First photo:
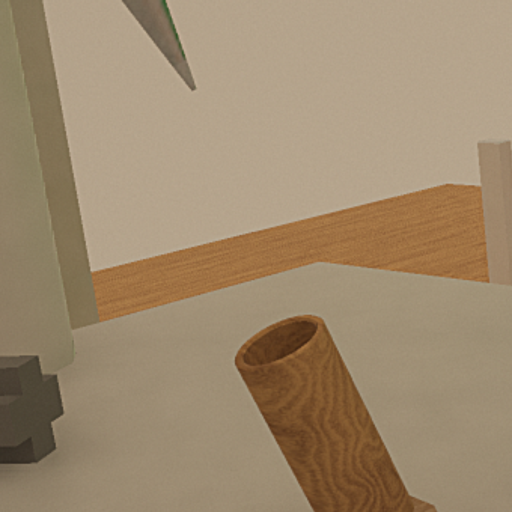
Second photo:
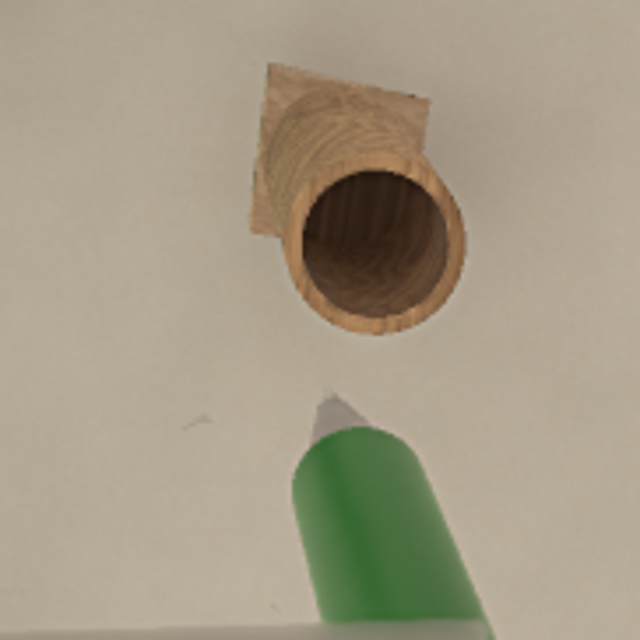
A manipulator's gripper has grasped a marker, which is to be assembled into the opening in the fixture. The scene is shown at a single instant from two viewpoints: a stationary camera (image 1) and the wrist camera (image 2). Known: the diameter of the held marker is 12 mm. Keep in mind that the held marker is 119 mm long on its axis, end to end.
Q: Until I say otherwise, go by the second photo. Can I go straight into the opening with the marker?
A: No. Move the marker 11.1 mm to the right. Then push it straight in.
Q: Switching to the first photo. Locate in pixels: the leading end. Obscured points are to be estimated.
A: (194, 89)
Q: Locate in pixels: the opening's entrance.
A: (278, 341)
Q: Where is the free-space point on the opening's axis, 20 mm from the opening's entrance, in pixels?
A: (242, 269)
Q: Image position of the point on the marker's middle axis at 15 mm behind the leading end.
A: (160, 27)
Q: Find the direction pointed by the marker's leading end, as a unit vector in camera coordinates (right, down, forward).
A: [0.38, 0.78, 0.50]
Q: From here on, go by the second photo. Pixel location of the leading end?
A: (326, 392)
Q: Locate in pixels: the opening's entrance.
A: (376, 246)
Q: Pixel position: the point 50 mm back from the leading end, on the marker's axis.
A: (394, 597)
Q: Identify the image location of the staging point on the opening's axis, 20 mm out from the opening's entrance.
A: (393, 283)
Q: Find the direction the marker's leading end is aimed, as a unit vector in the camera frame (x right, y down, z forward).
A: [-0.21, -0.48, 0.85]
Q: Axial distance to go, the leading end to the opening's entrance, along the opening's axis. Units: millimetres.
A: 59.8 mm
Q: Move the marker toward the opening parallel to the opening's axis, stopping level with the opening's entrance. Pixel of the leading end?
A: (290, 258)
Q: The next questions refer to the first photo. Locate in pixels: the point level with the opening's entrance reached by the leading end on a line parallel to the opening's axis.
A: (306, 315)
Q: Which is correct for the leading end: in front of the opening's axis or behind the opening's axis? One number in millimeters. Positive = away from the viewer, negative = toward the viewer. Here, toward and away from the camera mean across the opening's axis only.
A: 7.1
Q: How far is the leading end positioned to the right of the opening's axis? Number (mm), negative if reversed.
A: 8.6
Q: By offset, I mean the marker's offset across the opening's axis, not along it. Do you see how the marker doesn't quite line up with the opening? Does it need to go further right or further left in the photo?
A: It needs to go further left.
